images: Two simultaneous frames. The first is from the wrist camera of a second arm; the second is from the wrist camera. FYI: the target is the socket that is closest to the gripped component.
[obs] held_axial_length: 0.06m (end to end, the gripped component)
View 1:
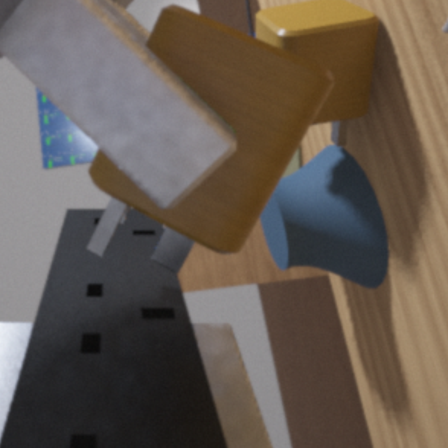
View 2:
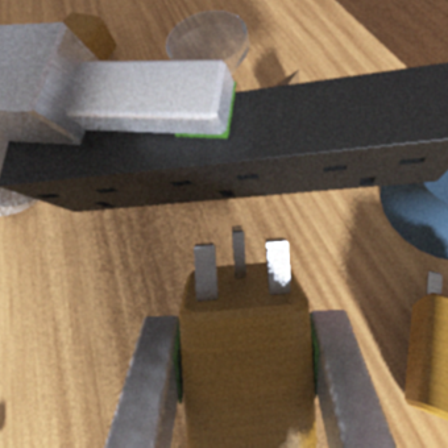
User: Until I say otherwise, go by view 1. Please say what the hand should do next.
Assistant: Swing the gripped component's back end 24 deg to the left and 2 deg away from the viewer, pivoting on its leading end. Roll it 15 deg anticlockwise, as seen from its back end. Move the gripped component 2.5 mm to the left and 5.1 mm toward the viewer. Then slide it straight in.
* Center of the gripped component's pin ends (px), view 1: (139, 249)
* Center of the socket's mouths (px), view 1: (129, 313)
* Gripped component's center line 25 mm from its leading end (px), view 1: (180, 168)
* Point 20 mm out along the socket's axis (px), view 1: (129, 241)
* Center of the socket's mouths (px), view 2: (221, 188)
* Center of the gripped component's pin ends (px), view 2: (238, 233)
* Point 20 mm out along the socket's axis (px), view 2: (222, 248)
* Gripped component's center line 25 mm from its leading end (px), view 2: (243, 309)
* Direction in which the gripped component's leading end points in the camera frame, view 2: [-0.06, -1.00, 0.01]
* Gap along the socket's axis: 15.2 mm
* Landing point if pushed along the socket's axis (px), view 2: (237, 189)
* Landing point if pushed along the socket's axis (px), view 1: (138, 302)
